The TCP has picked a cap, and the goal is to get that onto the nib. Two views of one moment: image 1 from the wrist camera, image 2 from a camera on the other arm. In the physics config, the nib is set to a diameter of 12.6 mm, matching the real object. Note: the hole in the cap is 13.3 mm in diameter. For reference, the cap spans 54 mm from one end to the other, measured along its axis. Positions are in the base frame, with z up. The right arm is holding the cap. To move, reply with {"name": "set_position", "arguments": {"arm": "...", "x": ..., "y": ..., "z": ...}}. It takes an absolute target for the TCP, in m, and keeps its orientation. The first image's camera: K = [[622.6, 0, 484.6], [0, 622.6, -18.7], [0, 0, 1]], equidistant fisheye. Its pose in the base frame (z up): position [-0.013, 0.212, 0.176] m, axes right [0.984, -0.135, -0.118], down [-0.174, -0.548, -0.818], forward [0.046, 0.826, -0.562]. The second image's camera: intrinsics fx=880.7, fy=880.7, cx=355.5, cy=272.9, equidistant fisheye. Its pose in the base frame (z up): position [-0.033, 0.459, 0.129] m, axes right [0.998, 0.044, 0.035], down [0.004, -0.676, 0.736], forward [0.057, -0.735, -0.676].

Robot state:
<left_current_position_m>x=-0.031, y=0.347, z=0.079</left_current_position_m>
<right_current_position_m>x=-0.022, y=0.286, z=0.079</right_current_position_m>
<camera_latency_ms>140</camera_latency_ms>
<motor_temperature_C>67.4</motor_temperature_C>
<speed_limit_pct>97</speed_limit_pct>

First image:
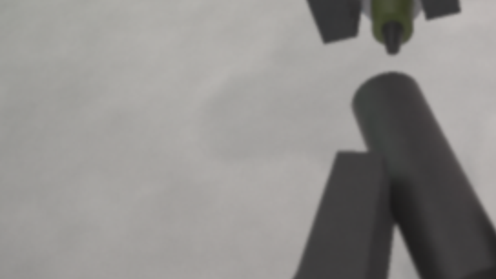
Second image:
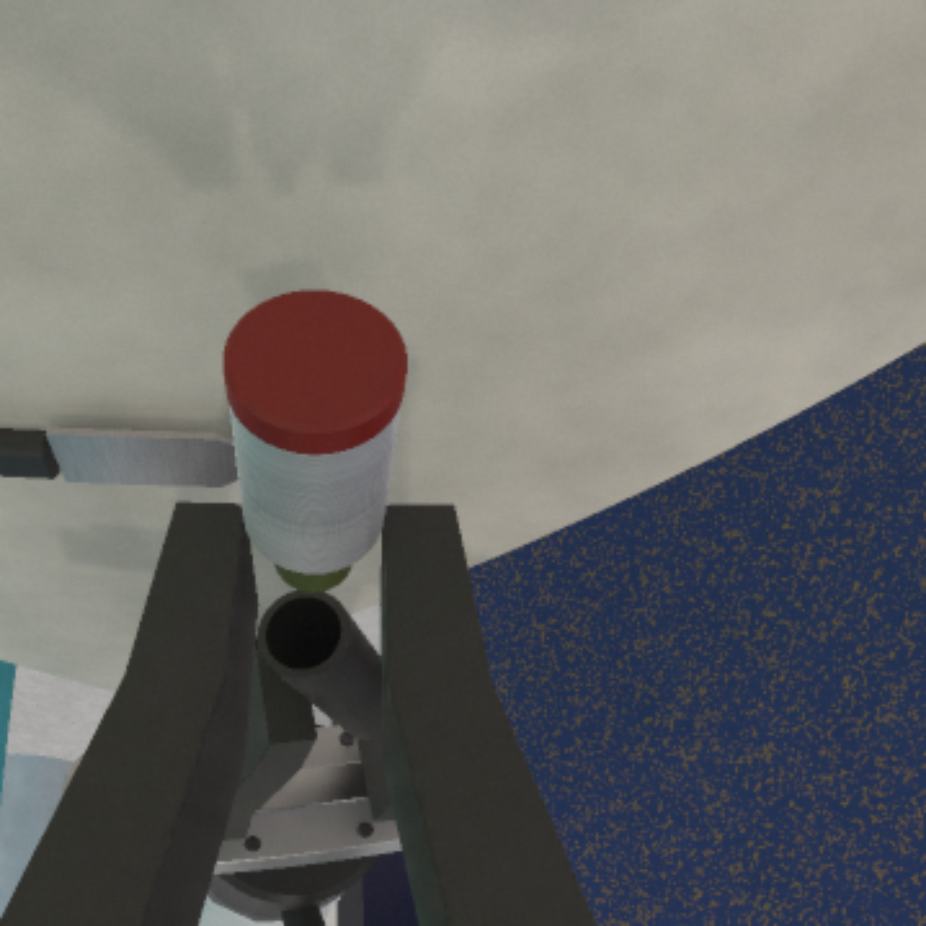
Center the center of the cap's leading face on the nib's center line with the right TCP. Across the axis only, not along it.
{"name": "set_position", "arguments": {"arm": "right", "x": -0.020, "y": 0.286, "z": 0.078}}

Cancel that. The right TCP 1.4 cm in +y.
{"name": "set_position", "arguments": {"arm": "right", "x": -0.022, "y": 0.300, "z": 0.079}}
